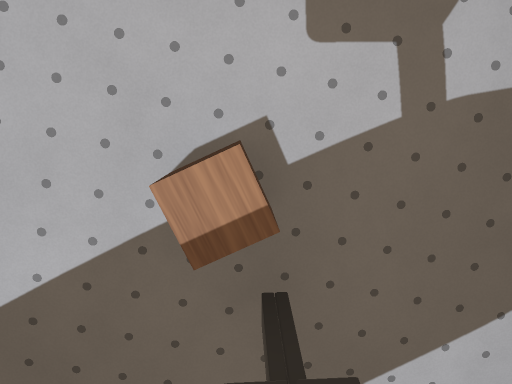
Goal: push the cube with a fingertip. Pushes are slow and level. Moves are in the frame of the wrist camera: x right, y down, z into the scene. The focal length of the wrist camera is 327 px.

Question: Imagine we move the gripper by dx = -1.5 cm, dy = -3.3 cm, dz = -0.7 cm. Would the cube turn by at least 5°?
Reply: No.
